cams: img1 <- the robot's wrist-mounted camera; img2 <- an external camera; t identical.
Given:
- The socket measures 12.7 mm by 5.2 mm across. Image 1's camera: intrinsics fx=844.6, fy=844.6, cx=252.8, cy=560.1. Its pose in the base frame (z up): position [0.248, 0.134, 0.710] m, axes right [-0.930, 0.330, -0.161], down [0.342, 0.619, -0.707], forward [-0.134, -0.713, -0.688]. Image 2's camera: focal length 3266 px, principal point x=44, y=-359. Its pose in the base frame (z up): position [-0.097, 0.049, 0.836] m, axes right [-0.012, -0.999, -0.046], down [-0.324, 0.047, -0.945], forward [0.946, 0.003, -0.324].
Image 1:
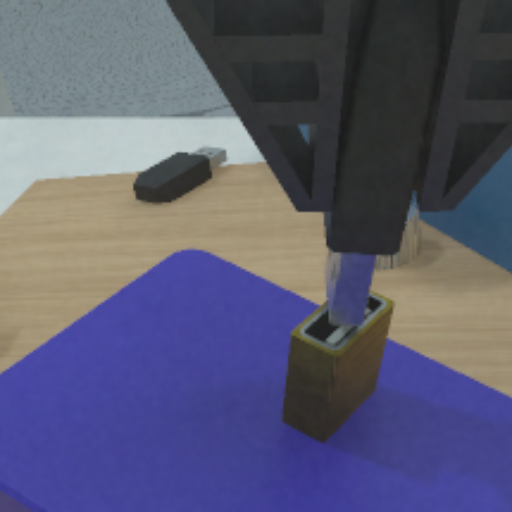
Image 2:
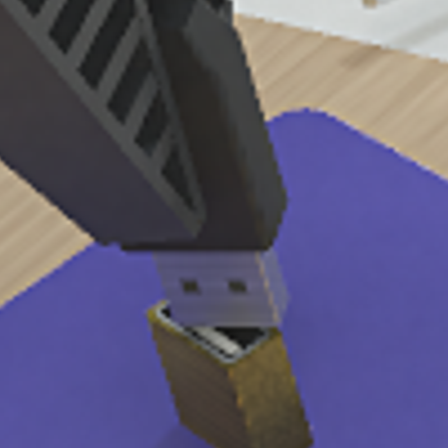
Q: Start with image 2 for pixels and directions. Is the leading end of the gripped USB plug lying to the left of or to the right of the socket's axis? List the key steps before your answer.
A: Tip at x=232, y=313, socket at x=212, y=322
Gap along the axis ≈ 1.2 mm
Pushed straight in, it lands at x=234, y=321
Its miss has a component of 21.5 px to the right
Scale that way ≈ 9.33 px/mm
Offset = 21.5 / 9.33 = 2.3 mm
So: right
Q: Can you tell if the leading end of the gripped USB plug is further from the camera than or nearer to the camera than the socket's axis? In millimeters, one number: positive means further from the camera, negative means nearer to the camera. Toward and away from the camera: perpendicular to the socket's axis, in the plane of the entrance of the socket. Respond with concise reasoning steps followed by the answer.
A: Image 2: tip at x=232, y=313, socket at x=212, y=322
Image 1: tip at x=342, y=298, socket at x=344, y=317
Let g be the gap along the axis, d the offset away from image 2's camera, and s the offset to the right in image 2
s ≈ 2.3 mm
In image 2 it looks 0.3 mm out along the axis: 0.78 g + 0.63 d = 0.3
In image 1 it looks 2.4 mm out along the axis: 0.8 g - 0.35 d + 0.48 s = 2.4
Solving: g = 1.2 mm, d = -1.0 mm
So: -1.0
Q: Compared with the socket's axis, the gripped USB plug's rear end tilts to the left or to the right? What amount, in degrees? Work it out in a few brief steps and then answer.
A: Tip at x=232, y=313
10 mm back along its center line: x=209, y=241
If it were straight, that would be at x=209, y=240
The difference has a component of 0.4 px to the left
At about 9.48 px/mm, that's 0.4 / 9.48 = 0.0 mm
Its rear end leans asin(0.0 / 10) = 0° that way
So: 0°
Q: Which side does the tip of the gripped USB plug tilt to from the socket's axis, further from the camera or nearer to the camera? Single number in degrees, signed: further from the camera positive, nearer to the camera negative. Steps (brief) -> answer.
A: If it were straight, the gripped USB plug would be seen about 51° from end-on
It's seen about 50° from end-on
Its rear end leans 51 - 50 = 1° nearer to the camera, so its tip points further from the camera
So: 1
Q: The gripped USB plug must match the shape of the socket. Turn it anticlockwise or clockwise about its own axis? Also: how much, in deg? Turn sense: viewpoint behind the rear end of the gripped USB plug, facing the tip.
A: clockwise, 36°
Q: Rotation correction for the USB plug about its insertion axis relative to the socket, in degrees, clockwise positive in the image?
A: +36
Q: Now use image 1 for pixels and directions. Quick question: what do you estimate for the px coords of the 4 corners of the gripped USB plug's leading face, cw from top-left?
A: x=324, y=271, x=355, y=273, x=362, y=327, x=329, y=325
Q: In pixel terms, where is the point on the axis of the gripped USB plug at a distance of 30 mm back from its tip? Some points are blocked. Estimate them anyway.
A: x=385, y=63
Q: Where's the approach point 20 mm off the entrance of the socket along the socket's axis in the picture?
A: x=367, y=175
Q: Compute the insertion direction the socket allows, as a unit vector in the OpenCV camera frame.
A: [-0.05, 0.60, 0.80]
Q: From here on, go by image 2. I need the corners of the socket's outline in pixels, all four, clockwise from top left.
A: x=158, y=311, x=195, y=285, x=267, y=333, x=230, y=360
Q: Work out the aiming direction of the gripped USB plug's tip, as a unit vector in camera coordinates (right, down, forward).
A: [0.26, 0.85, 0.46]
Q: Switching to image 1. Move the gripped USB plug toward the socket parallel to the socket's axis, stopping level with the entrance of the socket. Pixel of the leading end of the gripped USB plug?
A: x=341, y=305
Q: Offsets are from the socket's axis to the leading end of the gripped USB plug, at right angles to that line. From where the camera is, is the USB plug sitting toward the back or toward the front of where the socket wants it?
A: back
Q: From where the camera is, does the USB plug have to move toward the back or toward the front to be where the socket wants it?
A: front
